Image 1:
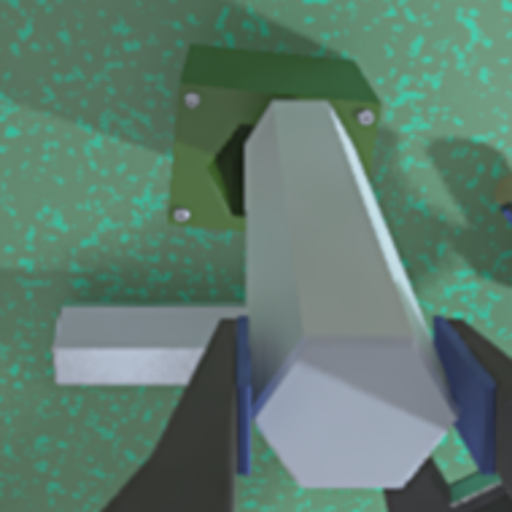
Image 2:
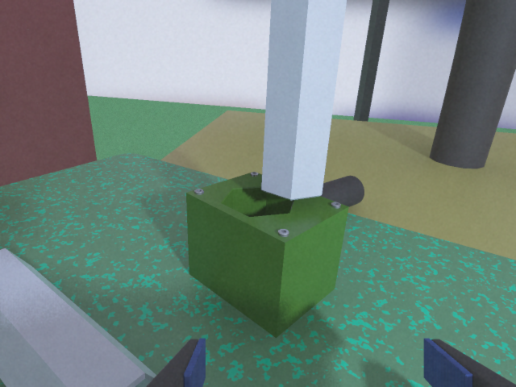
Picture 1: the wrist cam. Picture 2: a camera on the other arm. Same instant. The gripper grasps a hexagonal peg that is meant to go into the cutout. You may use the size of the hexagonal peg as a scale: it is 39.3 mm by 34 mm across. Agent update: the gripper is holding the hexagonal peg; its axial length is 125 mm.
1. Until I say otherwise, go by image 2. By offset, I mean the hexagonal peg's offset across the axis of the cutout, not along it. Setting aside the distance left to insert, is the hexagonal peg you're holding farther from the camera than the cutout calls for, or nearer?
Farther
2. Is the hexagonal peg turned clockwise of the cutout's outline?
No.
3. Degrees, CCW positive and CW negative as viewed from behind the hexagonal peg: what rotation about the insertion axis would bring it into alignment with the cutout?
-6°
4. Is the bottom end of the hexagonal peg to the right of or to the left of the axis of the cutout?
right
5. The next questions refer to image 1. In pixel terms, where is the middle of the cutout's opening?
(264, 173)
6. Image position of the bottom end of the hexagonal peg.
(298, 143)
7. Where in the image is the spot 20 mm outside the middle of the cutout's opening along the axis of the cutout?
(266, 198)
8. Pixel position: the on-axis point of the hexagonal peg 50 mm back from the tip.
(312, 211)
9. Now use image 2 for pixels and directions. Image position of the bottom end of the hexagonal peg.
(291, 187)
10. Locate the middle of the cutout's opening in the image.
(259, 199)
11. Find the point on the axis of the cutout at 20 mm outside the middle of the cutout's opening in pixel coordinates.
(261, 167)
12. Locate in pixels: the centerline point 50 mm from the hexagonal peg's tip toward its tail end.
(299, 101)
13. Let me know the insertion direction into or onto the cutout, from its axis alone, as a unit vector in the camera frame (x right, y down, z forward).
[-0.05, 0.91, 0.41]
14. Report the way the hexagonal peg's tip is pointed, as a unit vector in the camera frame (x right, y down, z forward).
[-0.05, 0.91, 0.40]
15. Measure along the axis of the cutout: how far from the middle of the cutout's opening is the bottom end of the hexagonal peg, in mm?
6.5 mm
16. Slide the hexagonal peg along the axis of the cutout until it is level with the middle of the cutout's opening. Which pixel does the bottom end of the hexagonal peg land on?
(290, 198)
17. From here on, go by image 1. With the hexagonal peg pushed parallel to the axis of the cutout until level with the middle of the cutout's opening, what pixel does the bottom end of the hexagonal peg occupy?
(296, 136)
